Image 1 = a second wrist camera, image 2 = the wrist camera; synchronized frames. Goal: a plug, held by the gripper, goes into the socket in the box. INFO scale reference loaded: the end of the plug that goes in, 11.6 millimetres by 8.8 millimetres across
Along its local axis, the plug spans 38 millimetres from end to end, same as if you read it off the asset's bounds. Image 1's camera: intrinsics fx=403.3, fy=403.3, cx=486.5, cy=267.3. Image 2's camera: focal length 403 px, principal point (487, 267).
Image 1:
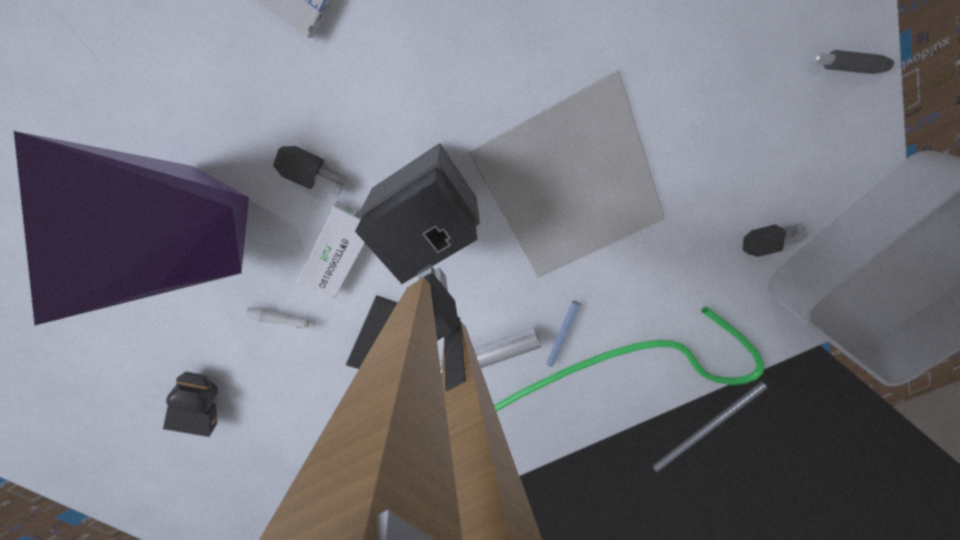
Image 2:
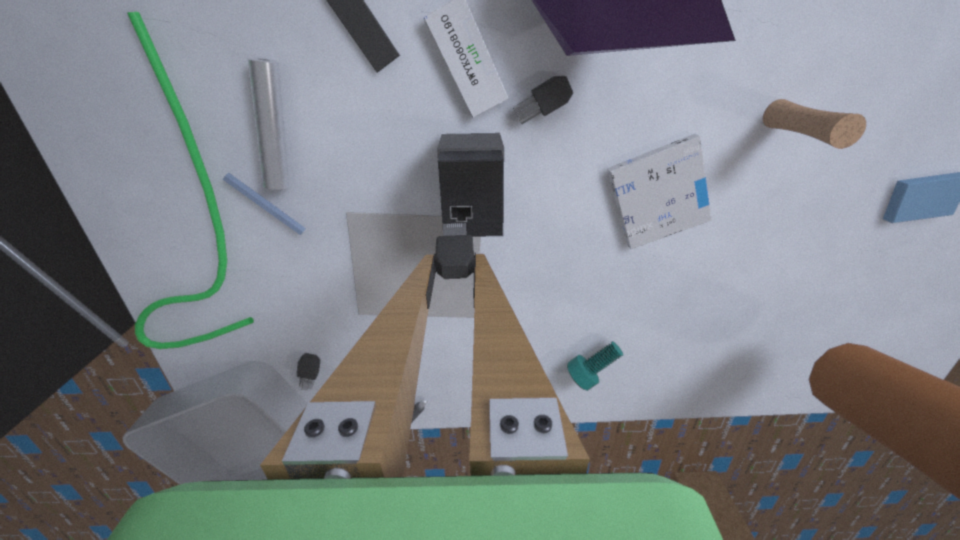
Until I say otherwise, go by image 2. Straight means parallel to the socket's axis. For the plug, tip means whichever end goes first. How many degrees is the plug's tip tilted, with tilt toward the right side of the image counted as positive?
-2°
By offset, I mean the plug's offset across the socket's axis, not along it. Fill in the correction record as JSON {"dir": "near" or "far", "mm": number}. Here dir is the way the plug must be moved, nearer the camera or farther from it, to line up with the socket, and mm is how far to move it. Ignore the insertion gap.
{"dir": "far", "mm": 2.6}
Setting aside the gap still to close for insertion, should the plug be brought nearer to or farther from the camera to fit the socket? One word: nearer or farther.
farther
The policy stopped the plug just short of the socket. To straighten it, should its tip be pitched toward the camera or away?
Its tip should be pitched away from the camera.
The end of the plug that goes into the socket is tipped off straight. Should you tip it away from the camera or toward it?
away
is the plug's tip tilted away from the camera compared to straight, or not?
no
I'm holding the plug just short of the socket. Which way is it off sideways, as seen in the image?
Left.
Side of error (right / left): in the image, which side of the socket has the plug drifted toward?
Left
